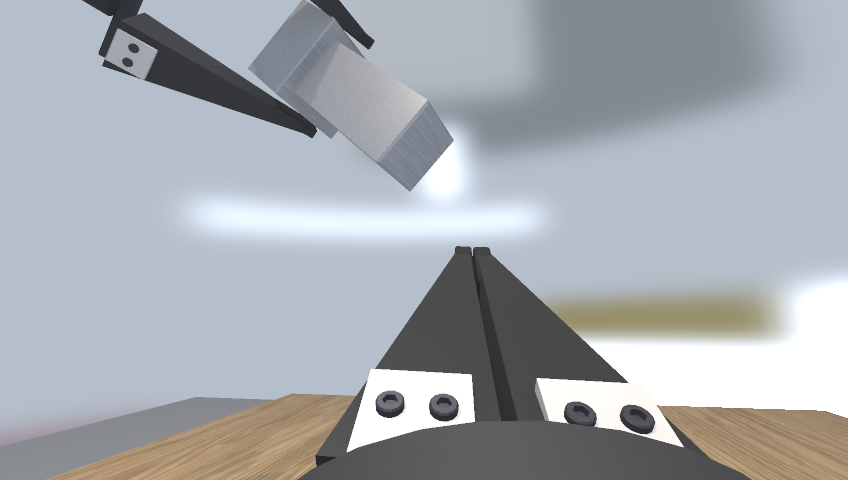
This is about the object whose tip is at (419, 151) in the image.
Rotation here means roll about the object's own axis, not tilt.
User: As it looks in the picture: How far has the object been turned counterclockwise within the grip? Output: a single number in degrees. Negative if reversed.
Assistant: -13
